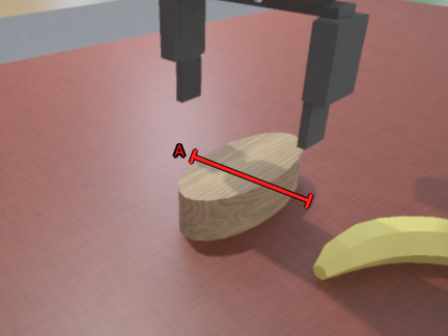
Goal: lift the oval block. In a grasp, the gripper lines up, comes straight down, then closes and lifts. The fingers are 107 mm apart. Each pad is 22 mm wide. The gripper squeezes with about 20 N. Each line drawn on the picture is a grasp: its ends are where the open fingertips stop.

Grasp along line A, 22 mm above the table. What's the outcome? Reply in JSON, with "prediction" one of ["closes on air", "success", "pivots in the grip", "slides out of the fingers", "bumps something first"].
{"prediction": "success"}
